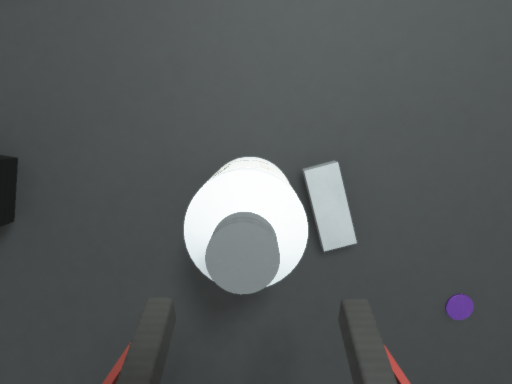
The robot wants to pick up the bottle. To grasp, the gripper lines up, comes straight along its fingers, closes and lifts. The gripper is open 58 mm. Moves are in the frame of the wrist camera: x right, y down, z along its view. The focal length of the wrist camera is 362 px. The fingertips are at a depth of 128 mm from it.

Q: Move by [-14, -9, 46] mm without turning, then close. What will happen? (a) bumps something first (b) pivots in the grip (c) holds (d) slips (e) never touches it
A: a

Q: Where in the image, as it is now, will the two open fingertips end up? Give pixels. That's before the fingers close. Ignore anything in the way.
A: [167, 259] and [287, 260]

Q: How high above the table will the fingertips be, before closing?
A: 86 mm
